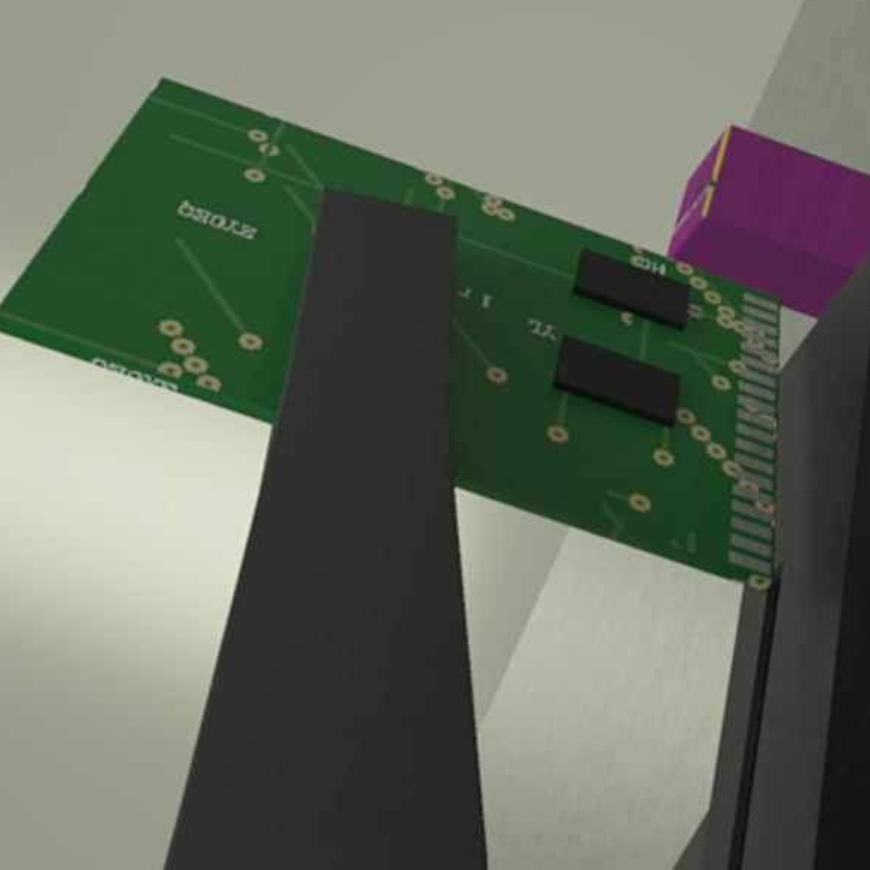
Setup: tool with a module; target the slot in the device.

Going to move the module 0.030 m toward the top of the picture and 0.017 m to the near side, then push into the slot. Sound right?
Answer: No. That move goes the wrong way. Twist the module 15° clockwise, as seen from its tail end. Move the module 0.030 m toward the bottom of the picture and 0.017 m to the near side. Then slide it straight in.
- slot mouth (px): (744, 794)
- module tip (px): (774, 429)
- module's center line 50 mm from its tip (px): (254, 247)
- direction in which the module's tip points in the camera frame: [0.94, 0.33, 0.08]
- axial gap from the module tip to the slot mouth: 0.002 m
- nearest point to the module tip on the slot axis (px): (723, 787)
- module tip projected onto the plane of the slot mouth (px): (793, 436)
